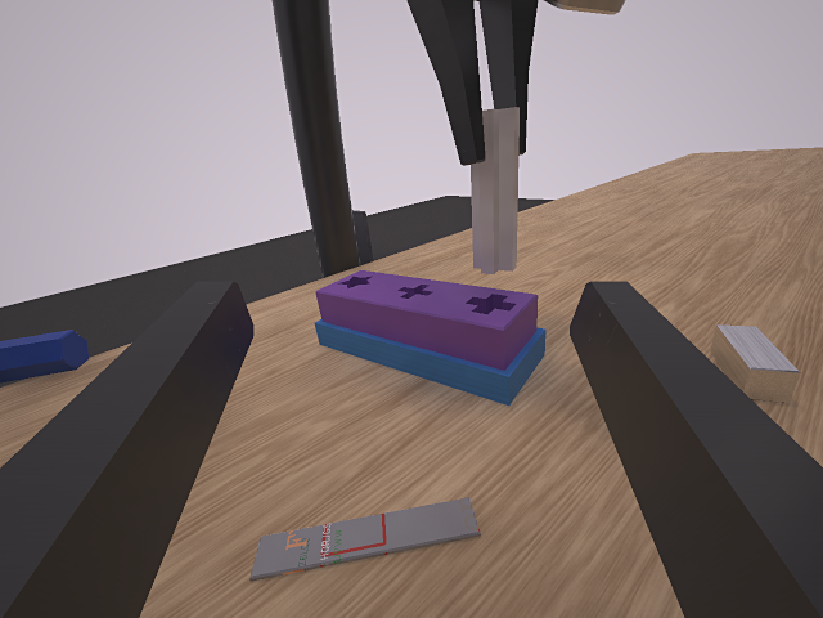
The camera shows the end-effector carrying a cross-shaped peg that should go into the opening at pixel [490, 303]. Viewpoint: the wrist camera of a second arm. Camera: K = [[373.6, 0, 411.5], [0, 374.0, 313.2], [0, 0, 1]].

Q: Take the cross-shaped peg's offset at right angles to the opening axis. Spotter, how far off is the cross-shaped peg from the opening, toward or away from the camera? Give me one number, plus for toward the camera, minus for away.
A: -29.2 mm
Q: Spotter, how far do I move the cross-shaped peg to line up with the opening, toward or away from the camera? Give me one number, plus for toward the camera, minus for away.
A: +29.2 mm
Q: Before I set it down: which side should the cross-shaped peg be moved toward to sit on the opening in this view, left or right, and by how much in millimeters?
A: Left, 3.0 millimeters
